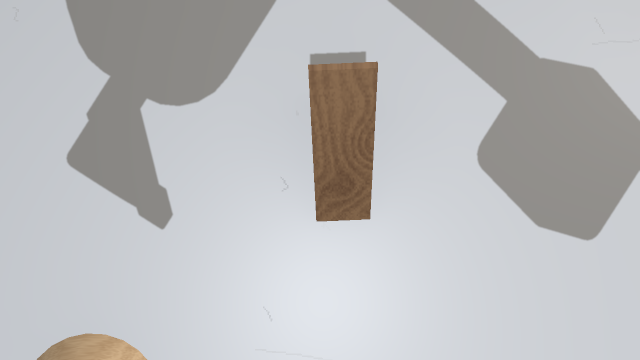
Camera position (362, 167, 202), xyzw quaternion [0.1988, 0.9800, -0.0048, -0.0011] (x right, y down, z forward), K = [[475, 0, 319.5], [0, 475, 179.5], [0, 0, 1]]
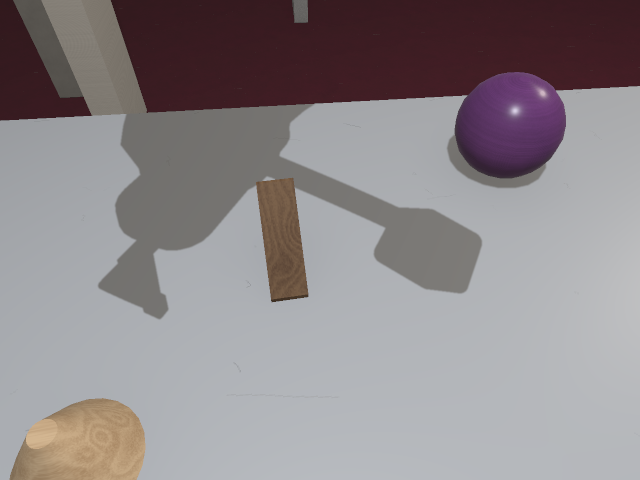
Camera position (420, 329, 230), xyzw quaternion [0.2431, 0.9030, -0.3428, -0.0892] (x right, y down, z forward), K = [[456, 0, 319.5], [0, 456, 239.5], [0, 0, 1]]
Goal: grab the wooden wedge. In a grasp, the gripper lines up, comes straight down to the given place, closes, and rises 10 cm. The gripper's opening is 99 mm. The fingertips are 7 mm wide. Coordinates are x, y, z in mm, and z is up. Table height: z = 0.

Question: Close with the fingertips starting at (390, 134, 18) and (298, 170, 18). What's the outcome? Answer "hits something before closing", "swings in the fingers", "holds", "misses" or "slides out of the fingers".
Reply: holds
